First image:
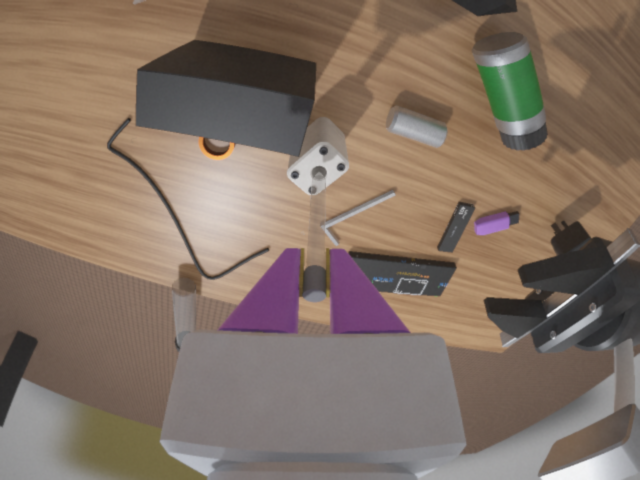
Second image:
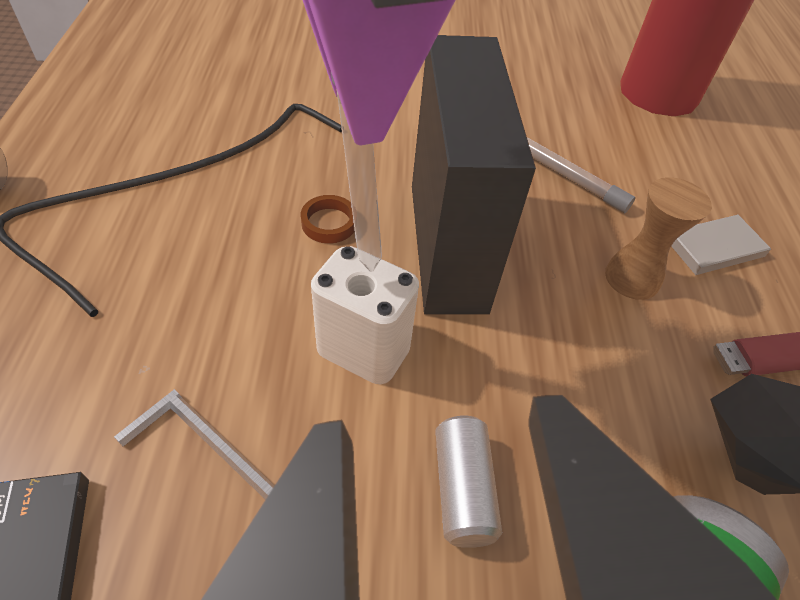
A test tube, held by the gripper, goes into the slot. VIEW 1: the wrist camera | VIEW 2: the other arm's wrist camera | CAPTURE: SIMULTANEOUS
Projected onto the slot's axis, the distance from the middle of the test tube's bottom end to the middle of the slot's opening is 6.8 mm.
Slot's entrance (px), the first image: (319, 173)
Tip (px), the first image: (319, 173)
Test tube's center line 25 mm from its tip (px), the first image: (318, 199)
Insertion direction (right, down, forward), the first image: [0.00, -0.66, 0.75]
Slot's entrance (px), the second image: (361, 283)
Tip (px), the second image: (371, 269)
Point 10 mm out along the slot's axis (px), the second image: (361, 265)
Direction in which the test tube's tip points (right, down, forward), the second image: [0.03, 0.60, 0.80]
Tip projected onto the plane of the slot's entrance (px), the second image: (371, 281)
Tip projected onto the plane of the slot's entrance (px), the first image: (319, 168)
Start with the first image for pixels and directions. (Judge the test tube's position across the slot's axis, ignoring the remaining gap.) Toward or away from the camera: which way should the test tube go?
Away from the camera
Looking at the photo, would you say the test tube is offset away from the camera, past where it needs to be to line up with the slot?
No
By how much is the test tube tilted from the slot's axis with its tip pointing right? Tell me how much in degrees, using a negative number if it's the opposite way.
1
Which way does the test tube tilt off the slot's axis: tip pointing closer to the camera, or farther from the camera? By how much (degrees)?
5° closer
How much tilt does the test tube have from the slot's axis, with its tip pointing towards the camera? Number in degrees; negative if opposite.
5
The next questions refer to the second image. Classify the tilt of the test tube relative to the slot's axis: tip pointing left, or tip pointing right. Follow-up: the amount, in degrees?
5° right
